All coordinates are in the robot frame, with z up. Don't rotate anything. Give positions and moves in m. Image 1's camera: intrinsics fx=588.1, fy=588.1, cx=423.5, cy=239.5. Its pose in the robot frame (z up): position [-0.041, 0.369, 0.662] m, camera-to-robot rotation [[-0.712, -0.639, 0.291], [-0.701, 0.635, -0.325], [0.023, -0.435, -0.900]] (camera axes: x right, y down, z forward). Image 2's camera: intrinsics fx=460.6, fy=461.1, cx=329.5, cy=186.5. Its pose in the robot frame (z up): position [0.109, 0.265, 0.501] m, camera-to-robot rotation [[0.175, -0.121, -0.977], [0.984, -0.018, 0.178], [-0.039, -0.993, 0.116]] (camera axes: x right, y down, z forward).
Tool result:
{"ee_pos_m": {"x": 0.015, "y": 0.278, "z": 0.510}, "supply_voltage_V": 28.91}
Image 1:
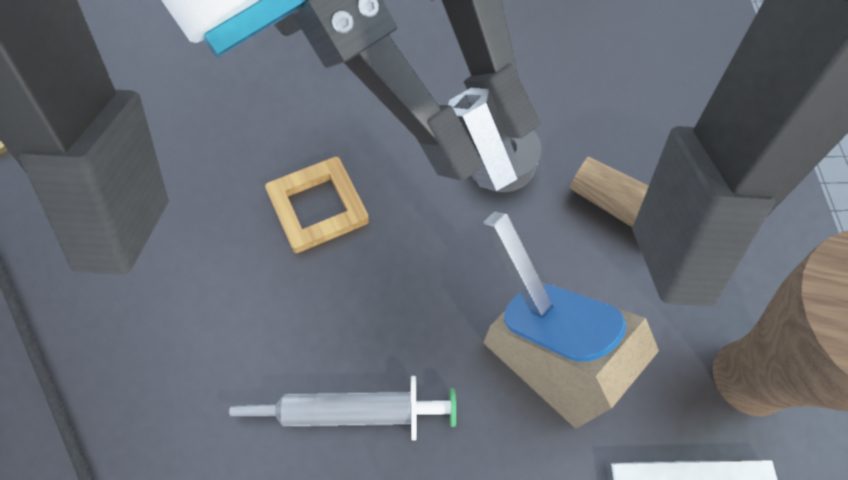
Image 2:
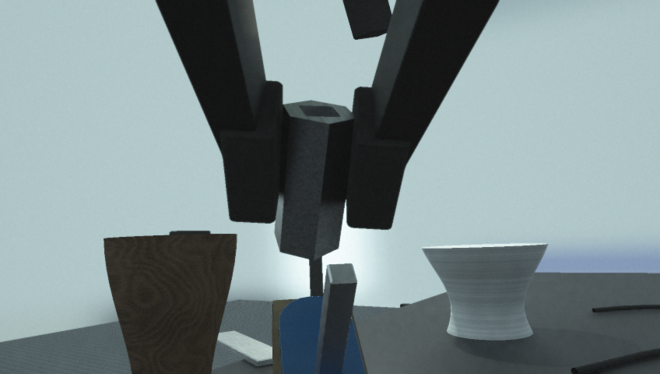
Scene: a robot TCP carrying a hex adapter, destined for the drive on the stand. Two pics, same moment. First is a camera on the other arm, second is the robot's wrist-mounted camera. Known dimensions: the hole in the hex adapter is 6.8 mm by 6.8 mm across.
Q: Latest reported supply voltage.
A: 28.91 V
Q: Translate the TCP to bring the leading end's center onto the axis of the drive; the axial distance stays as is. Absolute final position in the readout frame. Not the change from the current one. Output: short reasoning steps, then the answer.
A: Now at {"x": 0.015, "y": 0.278, "z": 0.510}
Move by {"x": 0.000, "y": 0.009, "z": 0.000}
x: 0.015 + 0.000 = 0.015
y: 0.278 + 0.009 = 0.287
z: 0.510 + 0.000 = 0.510
Answer: {"x": 0.015, "y": 0.287, "z": 0.510}
